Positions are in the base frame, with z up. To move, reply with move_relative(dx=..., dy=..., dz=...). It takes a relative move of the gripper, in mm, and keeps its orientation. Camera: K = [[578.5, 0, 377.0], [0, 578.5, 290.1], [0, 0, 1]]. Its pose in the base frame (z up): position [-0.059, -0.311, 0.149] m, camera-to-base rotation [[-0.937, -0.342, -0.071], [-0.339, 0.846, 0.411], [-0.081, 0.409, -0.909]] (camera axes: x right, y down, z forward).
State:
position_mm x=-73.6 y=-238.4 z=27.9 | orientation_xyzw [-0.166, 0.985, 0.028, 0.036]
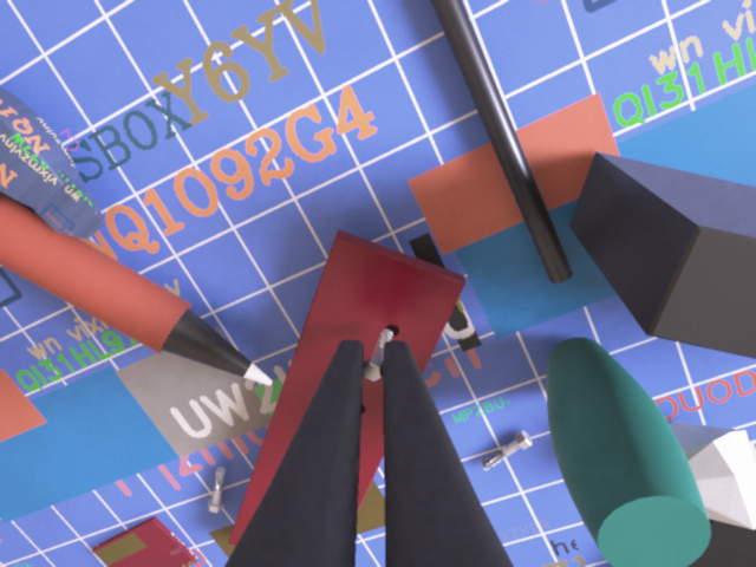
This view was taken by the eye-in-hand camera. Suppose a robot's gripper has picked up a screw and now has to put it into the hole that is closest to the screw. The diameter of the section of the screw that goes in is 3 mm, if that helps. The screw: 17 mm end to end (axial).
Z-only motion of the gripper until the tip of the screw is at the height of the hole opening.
move_relative(dx=0.0, dy=0.0, dz=-4.7)
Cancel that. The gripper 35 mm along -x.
move_relative(dx=-35.0, dy=0.0, dz=0.0)
